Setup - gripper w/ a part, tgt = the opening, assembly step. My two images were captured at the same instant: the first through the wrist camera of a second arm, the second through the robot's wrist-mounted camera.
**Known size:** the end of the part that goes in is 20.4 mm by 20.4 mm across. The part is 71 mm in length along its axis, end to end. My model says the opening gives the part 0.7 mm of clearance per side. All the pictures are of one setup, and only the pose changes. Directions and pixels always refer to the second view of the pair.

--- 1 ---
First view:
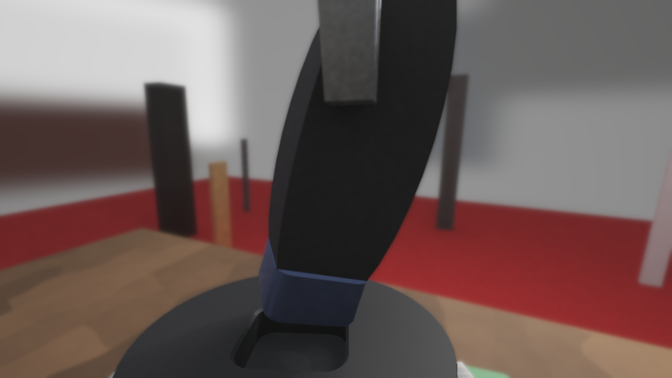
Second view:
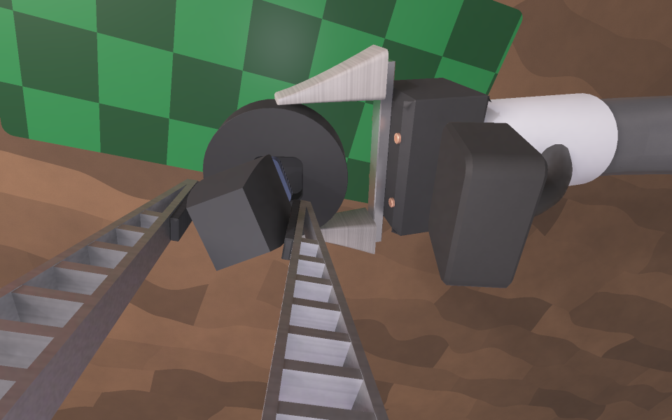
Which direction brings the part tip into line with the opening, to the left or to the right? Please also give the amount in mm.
Right, 5 mm
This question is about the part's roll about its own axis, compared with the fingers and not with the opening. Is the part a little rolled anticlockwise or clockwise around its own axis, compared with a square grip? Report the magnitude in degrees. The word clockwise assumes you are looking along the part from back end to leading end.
Anticlockwise, 31 degrees
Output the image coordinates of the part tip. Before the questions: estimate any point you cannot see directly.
[265, 183]
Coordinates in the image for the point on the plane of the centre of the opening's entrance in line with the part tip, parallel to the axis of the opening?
[266, 178]
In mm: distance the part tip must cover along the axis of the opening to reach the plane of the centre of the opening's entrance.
5 mm

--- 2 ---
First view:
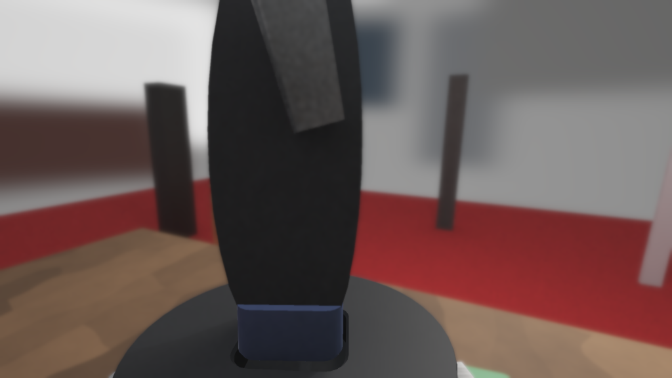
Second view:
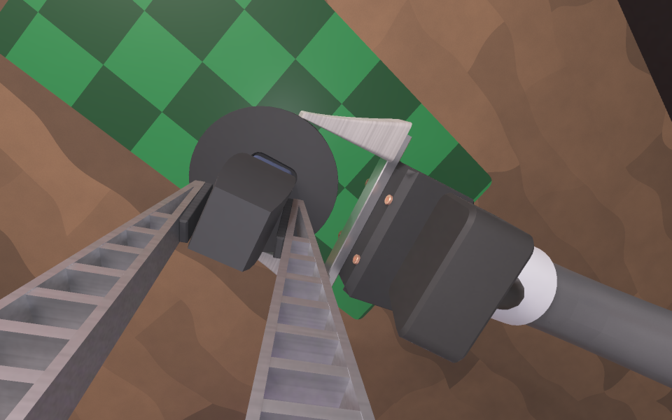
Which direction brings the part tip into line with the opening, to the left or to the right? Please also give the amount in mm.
0 mm
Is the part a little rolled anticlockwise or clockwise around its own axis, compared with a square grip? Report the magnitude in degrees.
Clockwise, 15 degrees
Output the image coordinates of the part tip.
[265, 183]
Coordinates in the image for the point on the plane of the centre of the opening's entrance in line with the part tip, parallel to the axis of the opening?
[265, 183]
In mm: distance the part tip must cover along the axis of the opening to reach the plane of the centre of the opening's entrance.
0 mm
